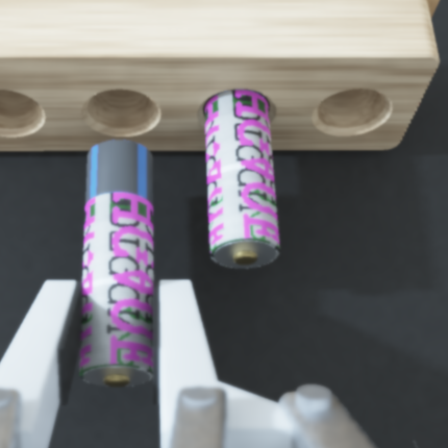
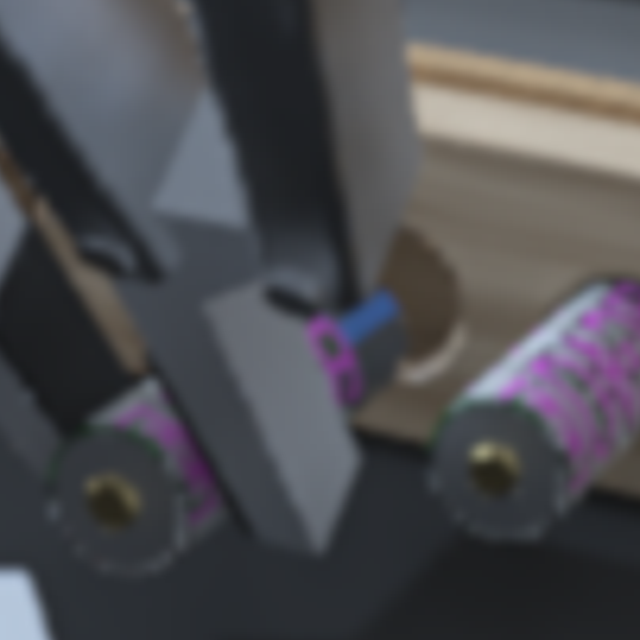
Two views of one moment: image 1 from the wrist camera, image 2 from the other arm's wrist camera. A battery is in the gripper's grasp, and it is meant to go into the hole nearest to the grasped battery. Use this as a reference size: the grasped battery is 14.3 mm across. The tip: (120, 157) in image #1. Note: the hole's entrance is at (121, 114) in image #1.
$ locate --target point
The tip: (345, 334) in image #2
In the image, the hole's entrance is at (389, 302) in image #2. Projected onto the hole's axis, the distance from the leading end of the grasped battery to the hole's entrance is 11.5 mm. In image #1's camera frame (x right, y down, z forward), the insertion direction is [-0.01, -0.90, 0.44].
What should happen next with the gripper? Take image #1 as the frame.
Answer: It's lined up and straight, so slide it straight in.
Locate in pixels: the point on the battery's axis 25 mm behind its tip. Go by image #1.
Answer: (118, 259)
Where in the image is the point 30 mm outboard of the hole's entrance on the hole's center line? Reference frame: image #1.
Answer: (118, 231)
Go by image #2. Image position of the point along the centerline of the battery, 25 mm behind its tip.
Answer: (240, 410)
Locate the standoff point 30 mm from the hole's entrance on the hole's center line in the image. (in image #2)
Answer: (269, 389)
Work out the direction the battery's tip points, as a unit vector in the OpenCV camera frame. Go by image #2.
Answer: [0.54, -0.34, 0.77]
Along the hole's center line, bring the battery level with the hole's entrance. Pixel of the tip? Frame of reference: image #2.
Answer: (389, 303)
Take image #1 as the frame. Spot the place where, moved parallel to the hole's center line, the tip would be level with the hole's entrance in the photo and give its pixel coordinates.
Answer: (120, 114)
